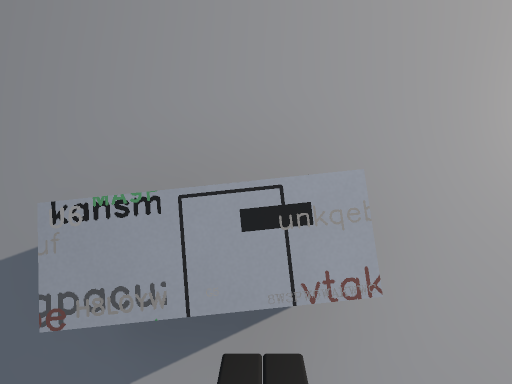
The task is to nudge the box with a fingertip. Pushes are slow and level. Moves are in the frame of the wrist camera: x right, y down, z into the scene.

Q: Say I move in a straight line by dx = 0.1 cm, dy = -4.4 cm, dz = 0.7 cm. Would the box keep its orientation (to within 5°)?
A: No

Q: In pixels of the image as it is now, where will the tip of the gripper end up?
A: (267, 199)

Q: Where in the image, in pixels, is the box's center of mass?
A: (217, 250)
